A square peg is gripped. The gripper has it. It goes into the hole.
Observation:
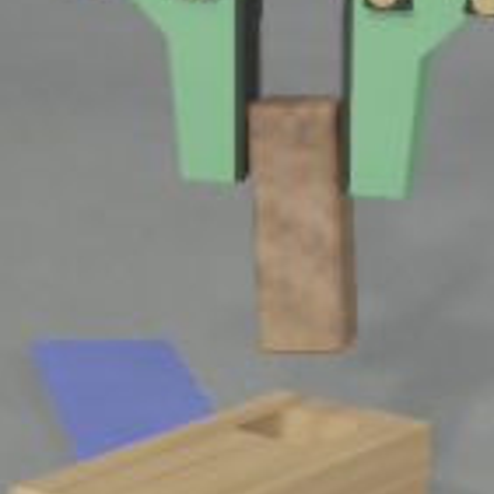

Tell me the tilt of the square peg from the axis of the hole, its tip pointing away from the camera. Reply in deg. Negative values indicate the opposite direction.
-3
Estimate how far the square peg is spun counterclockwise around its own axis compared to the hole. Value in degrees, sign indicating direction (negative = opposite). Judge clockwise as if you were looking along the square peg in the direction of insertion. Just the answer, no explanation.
21
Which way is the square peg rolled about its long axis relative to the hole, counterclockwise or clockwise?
Counterclockwise
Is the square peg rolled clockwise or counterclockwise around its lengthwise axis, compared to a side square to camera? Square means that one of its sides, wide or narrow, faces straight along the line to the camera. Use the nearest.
Clockwise
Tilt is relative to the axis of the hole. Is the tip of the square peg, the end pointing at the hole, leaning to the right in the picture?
Yes
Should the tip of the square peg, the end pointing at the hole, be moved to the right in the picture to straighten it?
No
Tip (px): [308, 344]
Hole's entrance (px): [299, 426]
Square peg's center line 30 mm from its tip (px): [300, 146]
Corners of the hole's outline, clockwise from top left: [229, 428], [285, 407], [369, 425], [314, 447]
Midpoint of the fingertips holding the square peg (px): [299, 173]
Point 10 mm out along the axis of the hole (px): [302, 362]
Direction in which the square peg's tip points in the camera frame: [0.04, 0.99, 0.15]
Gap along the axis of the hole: 12.4 mm
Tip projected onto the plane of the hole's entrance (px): [305, 424]
